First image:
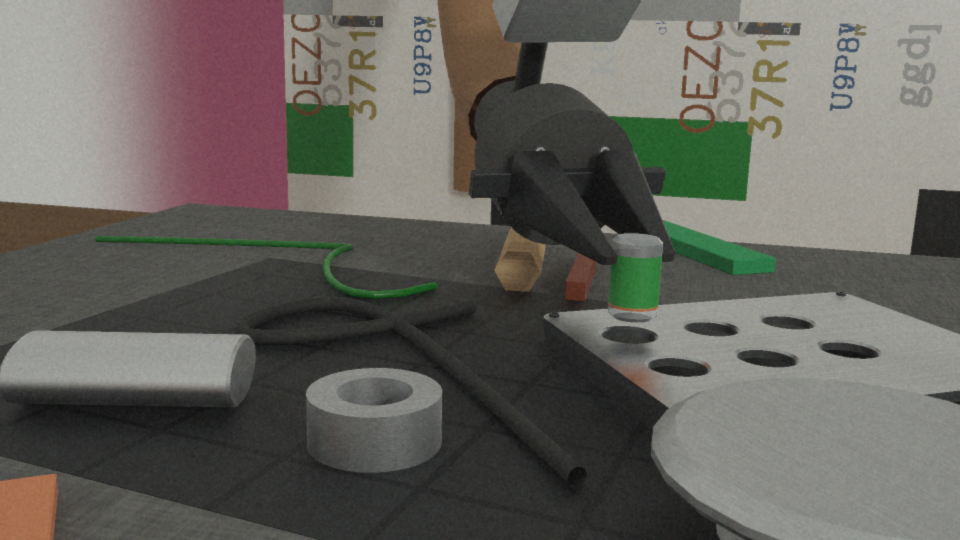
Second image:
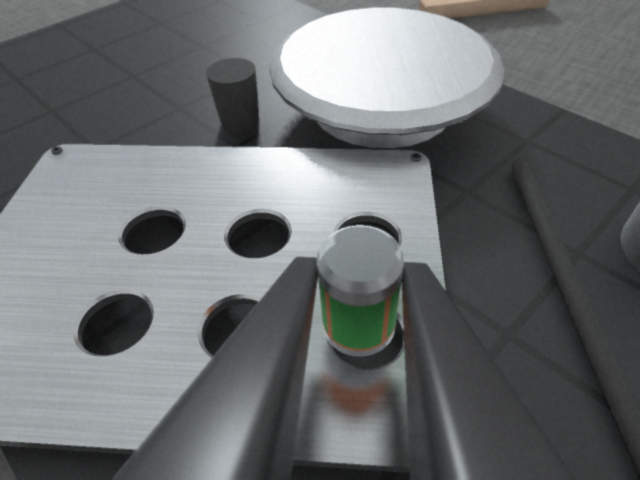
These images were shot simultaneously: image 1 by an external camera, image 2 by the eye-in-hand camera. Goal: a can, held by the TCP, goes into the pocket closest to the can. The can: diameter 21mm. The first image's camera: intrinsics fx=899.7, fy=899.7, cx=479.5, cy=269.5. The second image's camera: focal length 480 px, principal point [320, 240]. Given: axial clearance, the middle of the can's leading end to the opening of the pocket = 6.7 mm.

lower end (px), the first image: [632, 317]
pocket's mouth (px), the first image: [628, 334]
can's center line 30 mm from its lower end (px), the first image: [637, 248]
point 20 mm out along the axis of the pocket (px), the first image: [631, 289]
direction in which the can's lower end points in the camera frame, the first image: [-0.03, 0.98, 0.20]
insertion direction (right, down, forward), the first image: [-0.03, 0.97, 0.23]
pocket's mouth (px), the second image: [366, 332]
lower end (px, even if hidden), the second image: [358, 326]
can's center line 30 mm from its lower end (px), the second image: [359, 265]
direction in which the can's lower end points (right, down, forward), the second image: [0.05, 0.65, 0.76]
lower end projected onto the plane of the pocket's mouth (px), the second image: [358, 338]
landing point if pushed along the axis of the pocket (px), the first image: [631, 332]
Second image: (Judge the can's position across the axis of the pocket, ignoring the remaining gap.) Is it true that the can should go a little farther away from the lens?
Yes
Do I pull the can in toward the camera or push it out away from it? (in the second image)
Push it out away from the camera, 2 mm.
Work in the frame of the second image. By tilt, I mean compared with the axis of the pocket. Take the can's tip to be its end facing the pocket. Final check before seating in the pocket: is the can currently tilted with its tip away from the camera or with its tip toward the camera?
It is tilted with its tip 2° away from the camera.
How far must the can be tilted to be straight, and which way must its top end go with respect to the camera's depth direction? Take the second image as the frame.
2 degrees, top end away from the camera
